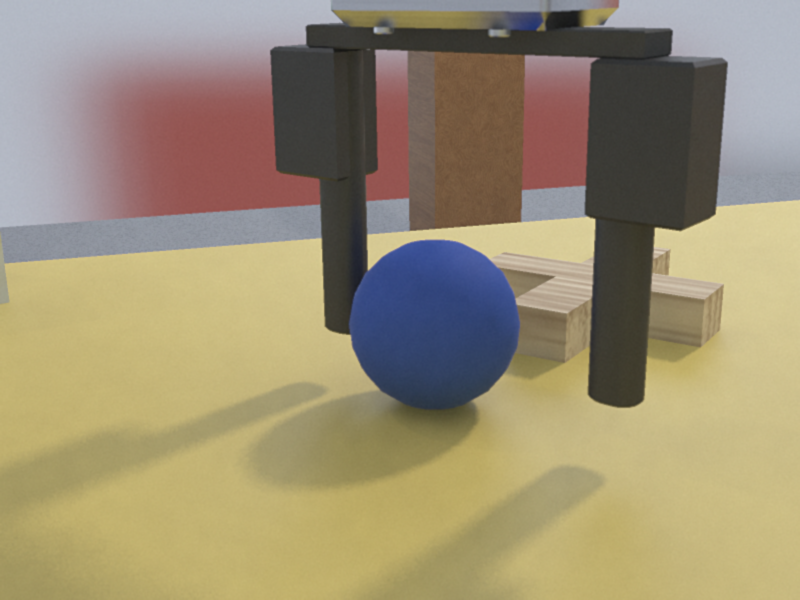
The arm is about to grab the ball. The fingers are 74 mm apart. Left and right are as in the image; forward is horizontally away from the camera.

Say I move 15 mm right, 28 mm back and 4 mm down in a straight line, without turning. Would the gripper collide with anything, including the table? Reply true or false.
true
